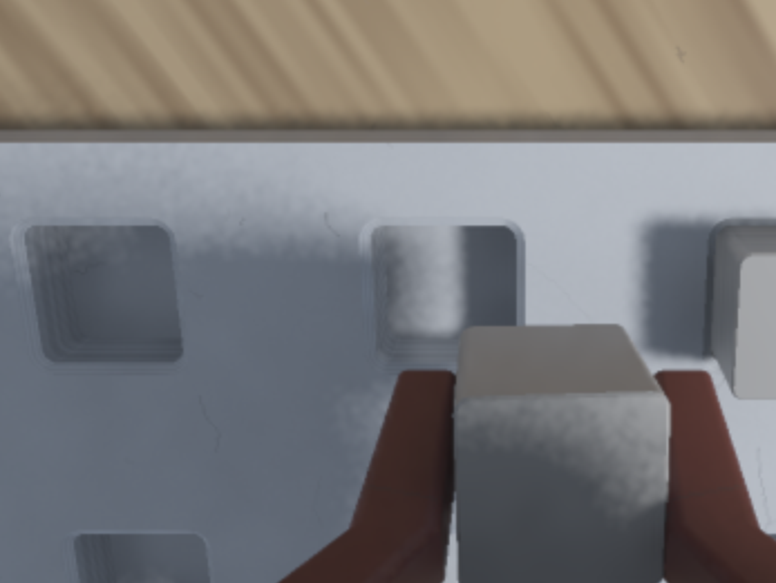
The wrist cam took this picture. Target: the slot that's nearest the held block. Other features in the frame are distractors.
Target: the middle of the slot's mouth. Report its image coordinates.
x=443, y=298
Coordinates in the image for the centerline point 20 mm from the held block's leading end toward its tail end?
x=558, y=475
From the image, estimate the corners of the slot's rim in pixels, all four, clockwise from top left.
x=367, y=227, x=515, y=227, x=517, y=366, x=375, y=366
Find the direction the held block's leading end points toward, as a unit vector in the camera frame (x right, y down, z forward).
[-0.08, -0.21, 0.97]
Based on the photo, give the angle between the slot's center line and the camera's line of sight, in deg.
18°
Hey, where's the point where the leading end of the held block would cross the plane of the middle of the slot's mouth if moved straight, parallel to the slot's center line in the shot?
x=545, y=340
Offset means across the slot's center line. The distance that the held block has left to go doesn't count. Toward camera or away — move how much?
3.1 mm toward the camera.
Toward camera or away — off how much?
3.1 mm away from the camera.
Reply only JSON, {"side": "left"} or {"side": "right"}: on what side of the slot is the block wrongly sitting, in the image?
{"side": "right"}
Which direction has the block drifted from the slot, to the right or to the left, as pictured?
It has drifted to the right.
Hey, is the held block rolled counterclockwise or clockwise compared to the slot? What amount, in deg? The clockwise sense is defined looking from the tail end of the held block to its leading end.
0°
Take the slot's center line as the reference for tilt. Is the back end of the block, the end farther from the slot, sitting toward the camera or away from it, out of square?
Toward the camera
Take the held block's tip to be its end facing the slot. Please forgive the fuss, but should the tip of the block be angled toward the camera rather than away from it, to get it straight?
Yes
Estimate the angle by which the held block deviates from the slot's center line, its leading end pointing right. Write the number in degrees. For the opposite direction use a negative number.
-4
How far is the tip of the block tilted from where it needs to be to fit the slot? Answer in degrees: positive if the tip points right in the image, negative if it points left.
-4°
